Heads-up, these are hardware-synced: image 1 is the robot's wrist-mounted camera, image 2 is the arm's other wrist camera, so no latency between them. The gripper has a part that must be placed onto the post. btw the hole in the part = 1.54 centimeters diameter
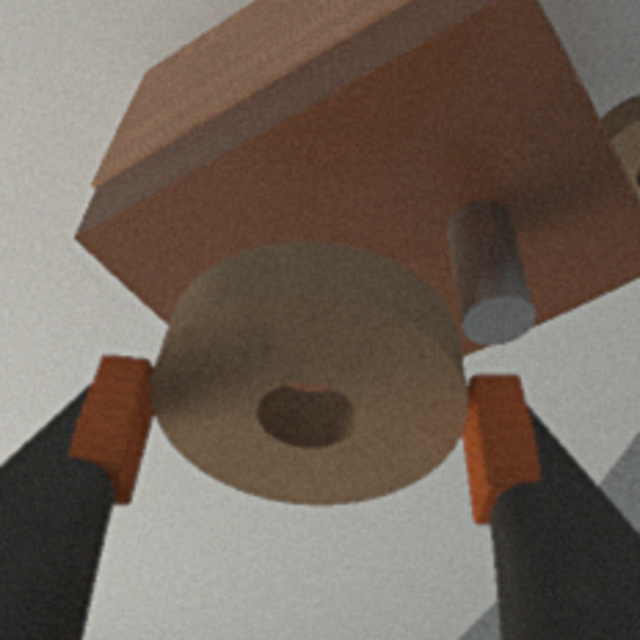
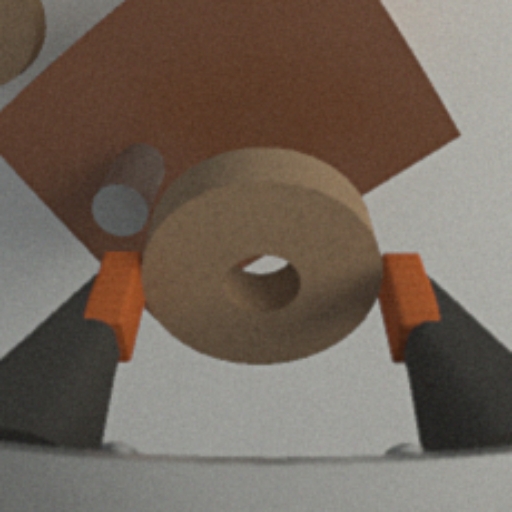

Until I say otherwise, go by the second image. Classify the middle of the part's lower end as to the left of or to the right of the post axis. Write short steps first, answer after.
Leading end at (261, 246), post at (119, 210)
Gap along the axis ≈ 11.9 mm
Pushed straight on, it lands at (261, 220)
Its miss has a component of 140.4 px to the right
Scale that way ≈ 4.25 px/mm
Offset = 140.4 / 4.25 = 33.0 mm
So: Right

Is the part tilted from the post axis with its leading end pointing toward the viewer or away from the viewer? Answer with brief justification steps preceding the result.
Leading end at (261, 246)
10 mm back along its center line: (262, 276)
If it were straight, that would be at (260, 271)
The difference has a component of 4.8 px away from the viewer
At about 4.2 px/mm, that's 4.8 / 4.2 = 1.1 mm
Its tail end leans asin(1.1 / 10) = 6° that way, so its leading end points toward the viewer
So: Toward

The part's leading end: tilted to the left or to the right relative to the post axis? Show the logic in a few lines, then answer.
Leading end at (261, 246)
10 mm back along its center line: (262, 276)
If it were straight, that would be at (260, 271)
The difference has a component of 3.0 px to the right
At about 4.89 px/mm, that's 3.0 / 4.89 = 0.6 mm
Its tail end leans asin(0.6 / 10) = 3° that way, so its leading end points to the left
So: Left

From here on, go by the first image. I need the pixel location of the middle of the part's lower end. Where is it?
(313, 360)

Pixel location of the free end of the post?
(499, 321)

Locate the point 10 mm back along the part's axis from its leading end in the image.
(308, 403)

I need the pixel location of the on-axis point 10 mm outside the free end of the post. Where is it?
(507, 364)

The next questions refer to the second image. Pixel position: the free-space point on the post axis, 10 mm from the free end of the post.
(110, 231)

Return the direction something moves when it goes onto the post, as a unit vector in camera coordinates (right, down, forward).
[0.01, -0.51, 0.86]

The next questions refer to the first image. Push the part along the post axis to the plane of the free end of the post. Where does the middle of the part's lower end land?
(315, 308)
